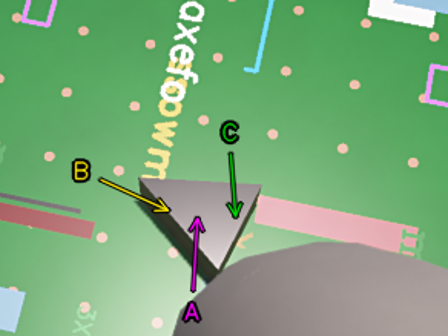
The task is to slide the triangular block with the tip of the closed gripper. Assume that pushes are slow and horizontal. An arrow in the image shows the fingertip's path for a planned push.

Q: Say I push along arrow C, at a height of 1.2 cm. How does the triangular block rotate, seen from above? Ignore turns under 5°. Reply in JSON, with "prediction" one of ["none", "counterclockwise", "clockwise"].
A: {"prediction": "clockwise"}
